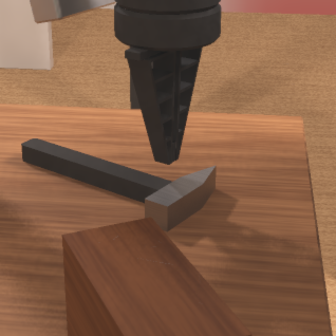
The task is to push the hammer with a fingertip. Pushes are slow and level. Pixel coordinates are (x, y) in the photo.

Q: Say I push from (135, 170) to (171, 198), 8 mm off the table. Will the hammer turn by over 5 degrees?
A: Yes
